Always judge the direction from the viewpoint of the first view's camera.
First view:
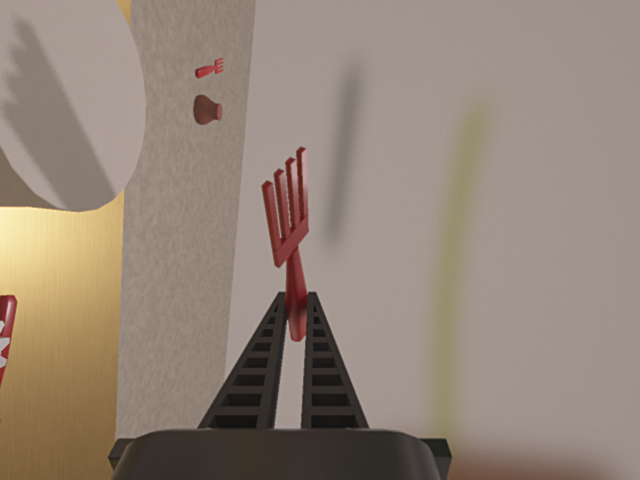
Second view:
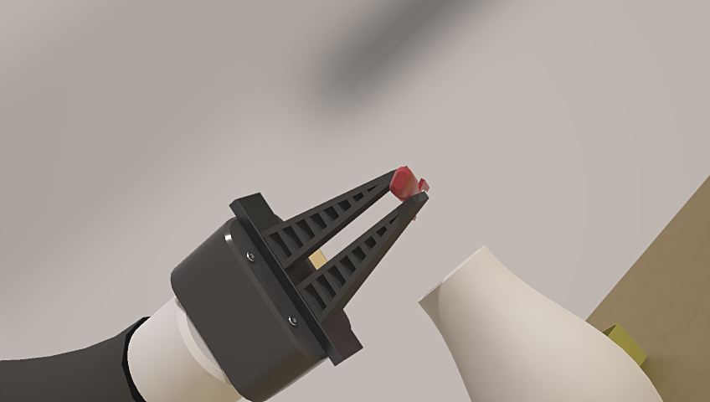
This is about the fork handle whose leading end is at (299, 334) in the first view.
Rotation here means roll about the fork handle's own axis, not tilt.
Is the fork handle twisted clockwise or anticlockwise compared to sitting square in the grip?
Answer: clockwise
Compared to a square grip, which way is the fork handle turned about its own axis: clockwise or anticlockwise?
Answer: clockwise
